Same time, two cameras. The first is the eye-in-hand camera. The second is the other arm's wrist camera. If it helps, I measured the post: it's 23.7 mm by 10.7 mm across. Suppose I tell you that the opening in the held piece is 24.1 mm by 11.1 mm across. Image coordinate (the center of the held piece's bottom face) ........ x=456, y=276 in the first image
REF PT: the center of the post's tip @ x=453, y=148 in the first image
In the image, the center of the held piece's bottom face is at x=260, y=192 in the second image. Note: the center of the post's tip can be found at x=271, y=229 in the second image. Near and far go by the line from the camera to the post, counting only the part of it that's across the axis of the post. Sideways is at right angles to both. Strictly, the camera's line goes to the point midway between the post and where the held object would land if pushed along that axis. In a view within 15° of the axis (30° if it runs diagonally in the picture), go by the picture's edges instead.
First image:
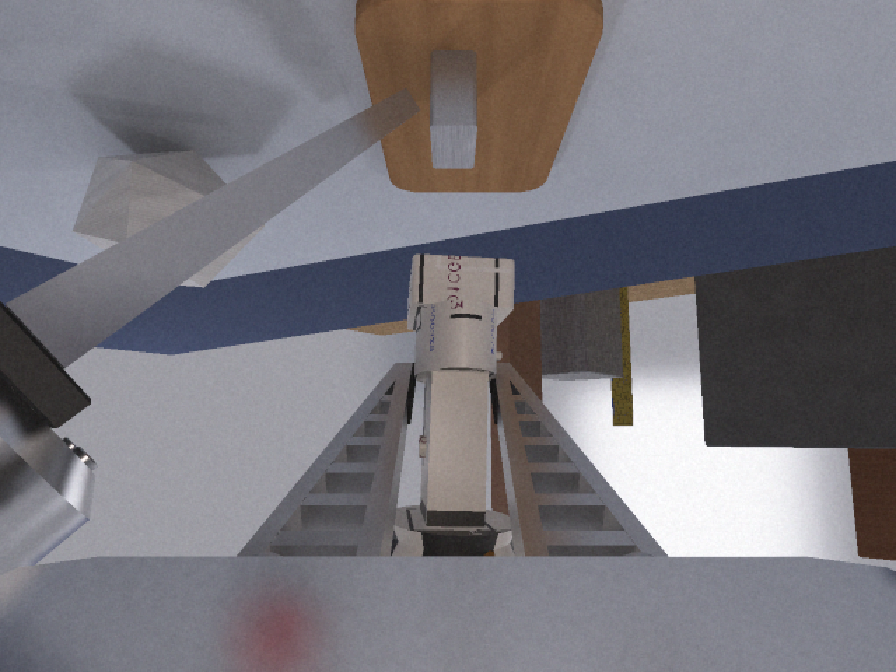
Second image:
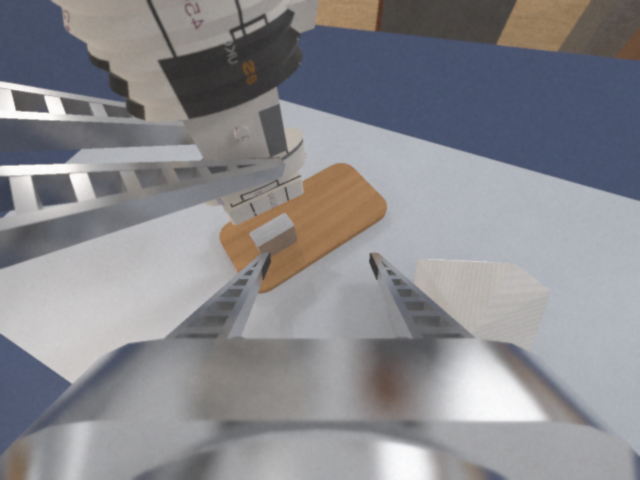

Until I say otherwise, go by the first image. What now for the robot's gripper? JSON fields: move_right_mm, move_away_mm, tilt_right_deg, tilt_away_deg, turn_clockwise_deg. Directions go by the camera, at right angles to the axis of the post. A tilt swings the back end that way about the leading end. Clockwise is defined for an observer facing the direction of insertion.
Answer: {"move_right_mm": -0.7, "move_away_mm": -1.5, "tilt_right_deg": 2, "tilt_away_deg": 0, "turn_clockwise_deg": -5}

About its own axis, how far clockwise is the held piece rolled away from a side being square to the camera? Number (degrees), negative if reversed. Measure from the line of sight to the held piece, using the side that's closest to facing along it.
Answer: +5

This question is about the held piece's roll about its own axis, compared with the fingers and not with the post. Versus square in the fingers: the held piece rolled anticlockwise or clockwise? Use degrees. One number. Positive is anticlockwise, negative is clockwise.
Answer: -5
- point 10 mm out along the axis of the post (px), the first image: x=453, y=187
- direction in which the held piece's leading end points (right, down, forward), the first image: [0.03, -0.99, 0.16]
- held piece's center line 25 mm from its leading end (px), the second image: x=246, y=153
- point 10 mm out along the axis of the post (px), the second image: x=268, y=219
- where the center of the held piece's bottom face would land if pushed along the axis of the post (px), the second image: x=273, y=226
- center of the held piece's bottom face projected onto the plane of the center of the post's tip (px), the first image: x=456, y=151

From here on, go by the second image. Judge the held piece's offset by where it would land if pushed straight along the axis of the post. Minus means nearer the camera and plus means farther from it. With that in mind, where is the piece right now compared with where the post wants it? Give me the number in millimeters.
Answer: +1 mm

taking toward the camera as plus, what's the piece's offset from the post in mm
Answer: -1 mm
